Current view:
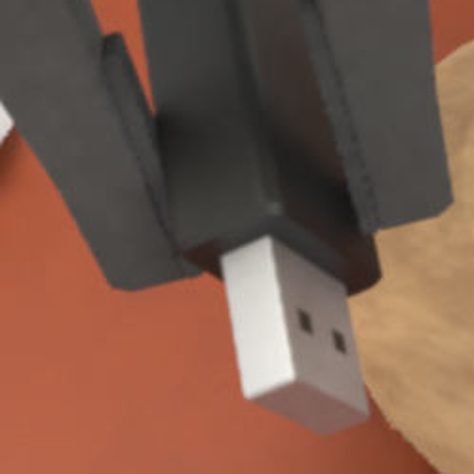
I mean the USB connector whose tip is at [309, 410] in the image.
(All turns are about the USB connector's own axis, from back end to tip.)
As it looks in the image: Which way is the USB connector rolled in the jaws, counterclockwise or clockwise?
counterclockwise
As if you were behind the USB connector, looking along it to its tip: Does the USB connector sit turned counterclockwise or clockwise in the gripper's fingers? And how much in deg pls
clockwise, 18.7°
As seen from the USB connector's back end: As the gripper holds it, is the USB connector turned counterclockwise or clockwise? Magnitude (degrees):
clockwise, 18.7°
